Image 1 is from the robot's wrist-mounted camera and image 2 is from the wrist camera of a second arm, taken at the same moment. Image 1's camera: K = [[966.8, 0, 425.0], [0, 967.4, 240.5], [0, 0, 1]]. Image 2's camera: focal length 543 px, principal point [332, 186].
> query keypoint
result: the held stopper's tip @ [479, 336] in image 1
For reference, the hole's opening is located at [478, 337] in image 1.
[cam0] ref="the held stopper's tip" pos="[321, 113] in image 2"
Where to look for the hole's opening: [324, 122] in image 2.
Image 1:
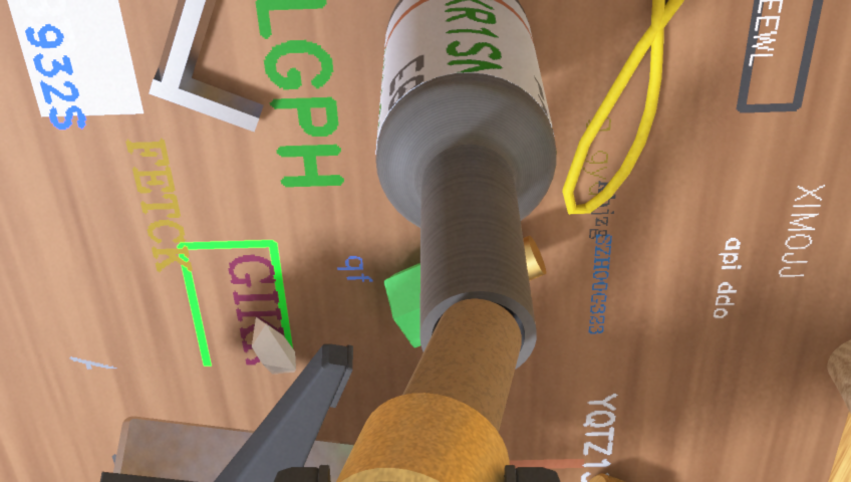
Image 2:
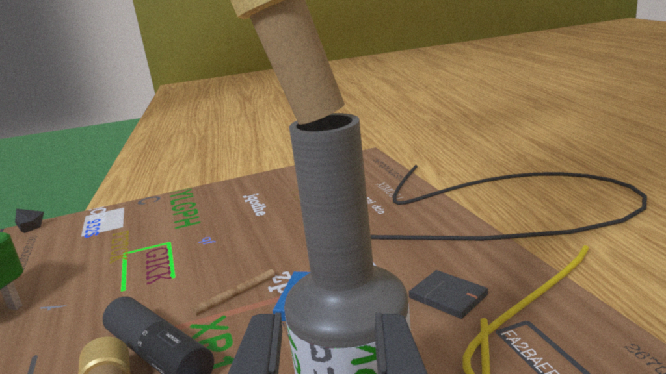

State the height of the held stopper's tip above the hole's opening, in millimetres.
2 mm

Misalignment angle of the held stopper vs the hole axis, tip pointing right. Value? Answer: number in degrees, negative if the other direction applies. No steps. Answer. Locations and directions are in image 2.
+15.6

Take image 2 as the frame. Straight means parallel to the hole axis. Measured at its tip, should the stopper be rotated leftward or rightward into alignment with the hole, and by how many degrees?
Leftward, 15.6°

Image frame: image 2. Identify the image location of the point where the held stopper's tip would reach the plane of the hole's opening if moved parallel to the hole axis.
[322, 121]

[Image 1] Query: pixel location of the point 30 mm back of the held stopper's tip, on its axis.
[434, 457]

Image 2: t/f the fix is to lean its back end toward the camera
true

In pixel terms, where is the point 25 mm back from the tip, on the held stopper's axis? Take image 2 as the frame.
[282, 21]

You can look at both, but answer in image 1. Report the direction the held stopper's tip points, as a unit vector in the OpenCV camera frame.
[0.24, -0.43, 0.87]

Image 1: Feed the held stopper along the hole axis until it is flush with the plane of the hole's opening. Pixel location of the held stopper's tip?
[478, 327]

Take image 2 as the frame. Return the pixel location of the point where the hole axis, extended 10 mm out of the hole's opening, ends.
[319, 84]

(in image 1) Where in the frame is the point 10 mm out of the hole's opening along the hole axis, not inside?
[481, 381]

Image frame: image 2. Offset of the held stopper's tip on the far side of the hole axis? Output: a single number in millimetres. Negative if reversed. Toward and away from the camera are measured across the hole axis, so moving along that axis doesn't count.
+2

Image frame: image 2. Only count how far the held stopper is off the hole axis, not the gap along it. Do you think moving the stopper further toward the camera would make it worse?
No
